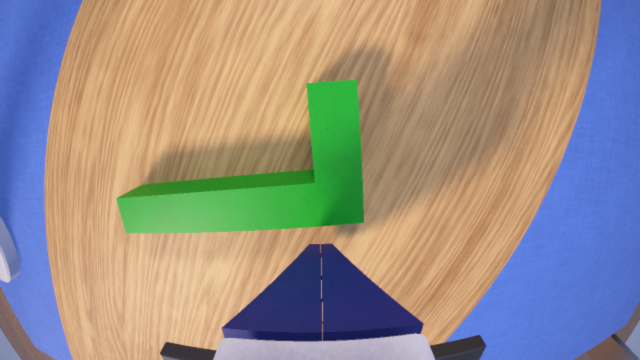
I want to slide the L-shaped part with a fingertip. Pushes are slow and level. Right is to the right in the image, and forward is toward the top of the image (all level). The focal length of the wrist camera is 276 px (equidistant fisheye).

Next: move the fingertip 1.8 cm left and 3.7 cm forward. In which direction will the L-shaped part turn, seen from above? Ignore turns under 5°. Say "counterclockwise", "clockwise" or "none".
counterclockwise

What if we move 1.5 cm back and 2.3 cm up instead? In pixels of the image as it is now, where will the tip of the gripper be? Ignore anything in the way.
[321, 311]
